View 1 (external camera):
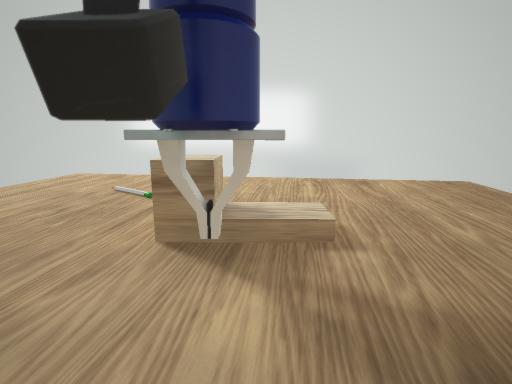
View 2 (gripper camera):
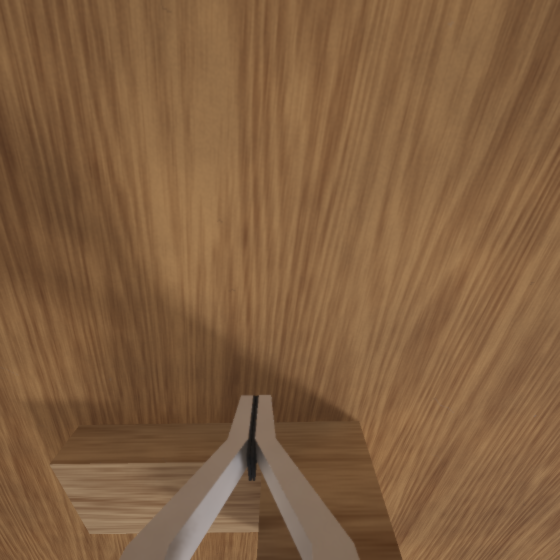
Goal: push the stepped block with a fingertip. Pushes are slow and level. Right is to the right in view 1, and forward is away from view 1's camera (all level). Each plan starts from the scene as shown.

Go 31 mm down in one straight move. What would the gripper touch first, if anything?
The table

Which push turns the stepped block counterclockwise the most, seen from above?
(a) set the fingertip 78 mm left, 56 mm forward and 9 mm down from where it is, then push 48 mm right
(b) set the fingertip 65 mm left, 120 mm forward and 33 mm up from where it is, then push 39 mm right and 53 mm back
(b)

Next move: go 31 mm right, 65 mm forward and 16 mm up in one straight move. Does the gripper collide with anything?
Yes

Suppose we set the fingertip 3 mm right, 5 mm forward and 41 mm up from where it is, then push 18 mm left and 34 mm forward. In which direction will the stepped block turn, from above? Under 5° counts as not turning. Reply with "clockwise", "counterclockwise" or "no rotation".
clockwise

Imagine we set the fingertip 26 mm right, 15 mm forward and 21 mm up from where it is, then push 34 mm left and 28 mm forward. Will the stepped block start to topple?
No

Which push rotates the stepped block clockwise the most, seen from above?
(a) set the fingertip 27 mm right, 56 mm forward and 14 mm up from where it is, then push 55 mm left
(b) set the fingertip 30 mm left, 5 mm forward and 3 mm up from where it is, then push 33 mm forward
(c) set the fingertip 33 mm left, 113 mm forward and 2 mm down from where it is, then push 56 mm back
(b)

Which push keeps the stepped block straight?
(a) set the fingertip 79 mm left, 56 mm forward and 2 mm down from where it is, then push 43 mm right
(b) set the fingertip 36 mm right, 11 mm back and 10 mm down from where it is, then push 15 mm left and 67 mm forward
(a)
